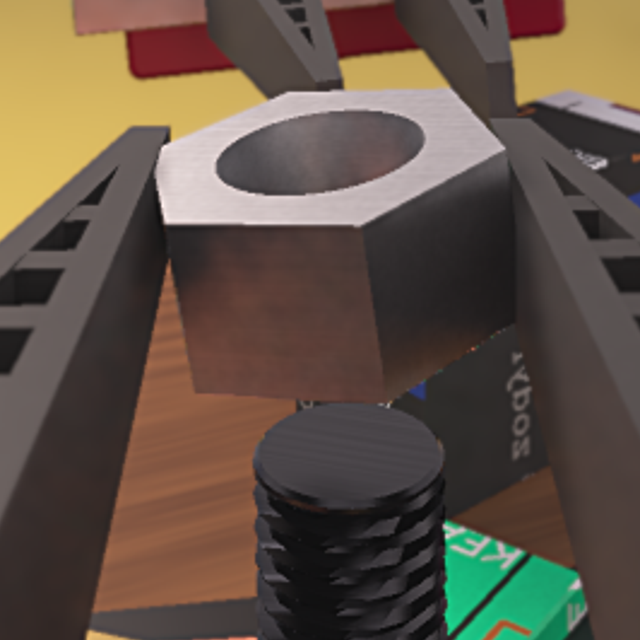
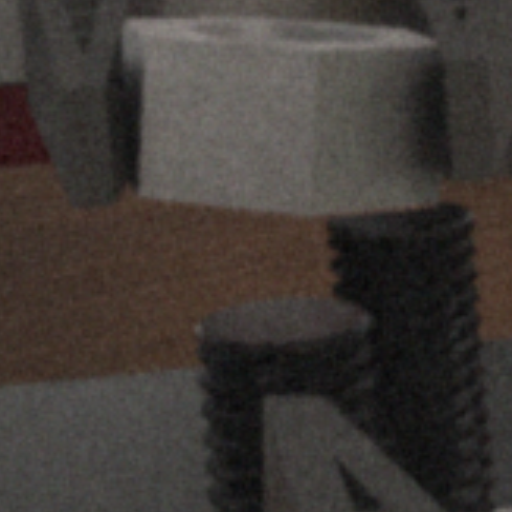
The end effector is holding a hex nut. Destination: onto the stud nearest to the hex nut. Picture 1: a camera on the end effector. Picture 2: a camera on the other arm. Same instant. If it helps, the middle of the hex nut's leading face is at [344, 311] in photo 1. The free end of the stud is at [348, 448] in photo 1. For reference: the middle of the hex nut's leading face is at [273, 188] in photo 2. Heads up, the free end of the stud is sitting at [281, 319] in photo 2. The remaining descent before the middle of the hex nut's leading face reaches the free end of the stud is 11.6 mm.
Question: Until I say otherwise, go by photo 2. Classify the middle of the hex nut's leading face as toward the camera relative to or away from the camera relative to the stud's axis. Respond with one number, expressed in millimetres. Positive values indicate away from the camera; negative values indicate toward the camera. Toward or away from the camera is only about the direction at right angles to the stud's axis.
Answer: 0
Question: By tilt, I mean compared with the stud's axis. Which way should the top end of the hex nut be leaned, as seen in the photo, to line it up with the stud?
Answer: Left
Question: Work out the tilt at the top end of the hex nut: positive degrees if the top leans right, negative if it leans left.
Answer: +7.2°
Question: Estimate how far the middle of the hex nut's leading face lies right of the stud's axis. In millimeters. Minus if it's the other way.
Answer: 0
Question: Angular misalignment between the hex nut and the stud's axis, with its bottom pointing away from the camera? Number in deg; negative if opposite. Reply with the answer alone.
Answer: -2.4
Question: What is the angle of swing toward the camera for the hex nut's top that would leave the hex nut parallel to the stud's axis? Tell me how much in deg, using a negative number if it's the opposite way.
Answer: 2.4
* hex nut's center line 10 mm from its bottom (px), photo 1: [326, 193]
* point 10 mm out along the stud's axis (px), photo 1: [346, 330]
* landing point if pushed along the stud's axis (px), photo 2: [283, 319]
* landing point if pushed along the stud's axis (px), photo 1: [346, 448]
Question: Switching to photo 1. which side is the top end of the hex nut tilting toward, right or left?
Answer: left
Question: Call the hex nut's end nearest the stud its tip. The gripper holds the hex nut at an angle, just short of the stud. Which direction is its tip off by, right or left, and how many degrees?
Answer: Right, 7.1 degrees
